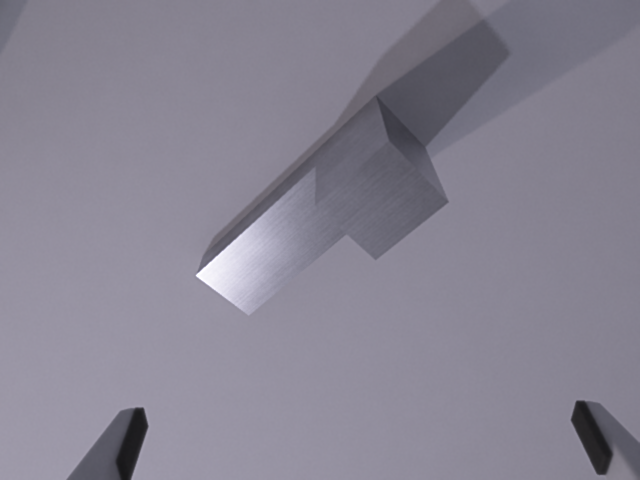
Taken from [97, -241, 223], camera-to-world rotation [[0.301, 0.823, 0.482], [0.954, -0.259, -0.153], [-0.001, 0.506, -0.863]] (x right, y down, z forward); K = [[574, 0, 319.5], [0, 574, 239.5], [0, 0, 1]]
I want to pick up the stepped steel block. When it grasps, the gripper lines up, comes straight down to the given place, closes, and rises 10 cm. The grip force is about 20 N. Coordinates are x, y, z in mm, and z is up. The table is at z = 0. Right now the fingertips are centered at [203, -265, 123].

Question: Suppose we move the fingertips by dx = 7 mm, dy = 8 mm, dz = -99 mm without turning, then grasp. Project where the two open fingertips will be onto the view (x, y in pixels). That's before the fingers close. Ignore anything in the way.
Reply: [238, 232] and [501, 227]

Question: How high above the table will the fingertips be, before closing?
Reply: 24 mm

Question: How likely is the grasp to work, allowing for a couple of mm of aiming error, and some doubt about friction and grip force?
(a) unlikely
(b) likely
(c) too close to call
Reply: a
